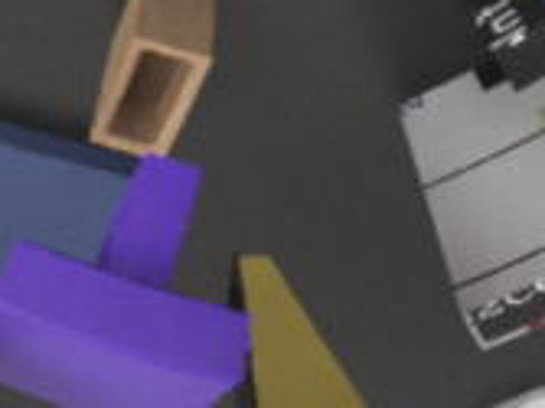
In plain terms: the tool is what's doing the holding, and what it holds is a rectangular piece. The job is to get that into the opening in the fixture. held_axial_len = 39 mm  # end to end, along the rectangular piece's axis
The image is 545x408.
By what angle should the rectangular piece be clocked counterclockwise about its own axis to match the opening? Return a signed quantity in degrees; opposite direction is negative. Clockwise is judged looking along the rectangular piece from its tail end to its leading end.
-1
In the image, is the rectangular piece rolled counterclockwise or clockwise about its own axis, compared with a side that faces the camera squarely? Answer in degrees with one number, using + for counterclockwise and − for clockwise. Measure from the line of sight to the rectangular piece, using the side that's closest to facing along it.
-6
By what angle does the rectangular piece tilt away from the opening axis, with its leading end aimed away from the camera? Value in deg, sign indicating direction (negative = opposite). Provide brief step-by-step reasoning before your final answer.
If it were straight, the rectangular piece would be seen about 46° from end-on
It's seen about 56° from end-on
Its tail end leans 56 - 46 = 10° away from the camera, so its leading end points toward the camera
=> -10
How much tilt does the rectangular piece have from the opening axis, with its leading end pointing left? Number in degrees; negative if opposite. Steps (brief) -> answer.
Leading end at (155, 195)
30 mm back along its center line: (105, 334)
If it were straight, that would be at (139, 326)
The difference has a component of 32.8 px left
At about 6.85 px/mm, that's 32.8 / 6.85 = 4.8 mm
Its tail end leans asin(4.8 / 30) = 9° that way, so its leading end points right
=> -9
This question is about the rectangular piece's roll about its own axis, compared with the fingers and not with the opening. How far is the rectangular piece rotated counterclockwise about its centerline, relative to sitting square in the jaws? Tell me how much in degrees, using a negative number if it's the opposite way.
-15
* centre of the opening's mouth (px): (148, 102)
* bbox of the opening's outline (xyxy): [105, 50, 194, 150]
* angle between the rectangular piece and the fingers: 18°
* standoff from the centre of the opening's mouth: 27.3 mm
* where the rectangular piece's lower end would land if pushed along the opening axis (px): (165, 104)
